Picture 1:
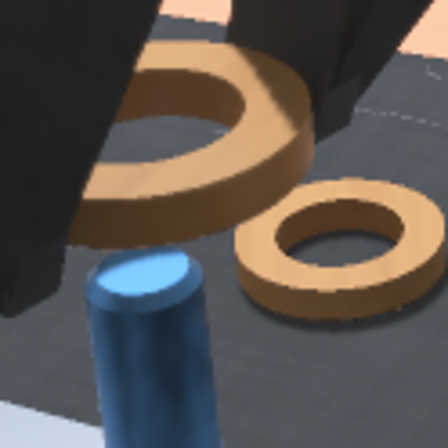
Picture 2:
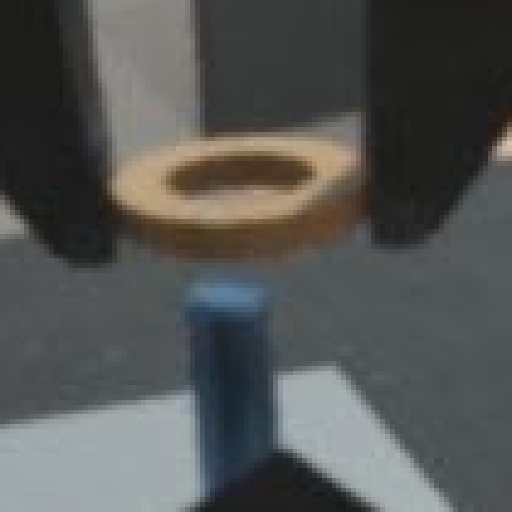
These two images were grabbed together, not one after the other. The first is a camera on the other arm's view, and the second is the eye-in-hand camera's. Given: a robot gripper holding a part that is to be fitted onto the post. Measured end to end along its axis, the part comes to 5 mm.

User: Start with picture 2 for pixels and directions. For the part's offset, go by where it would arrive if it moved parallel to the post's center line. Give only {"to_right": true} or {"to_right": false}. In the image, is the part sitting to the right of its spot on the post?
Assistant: {"to_right": true}
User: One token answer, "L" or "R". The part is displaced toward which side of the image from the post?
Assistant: R
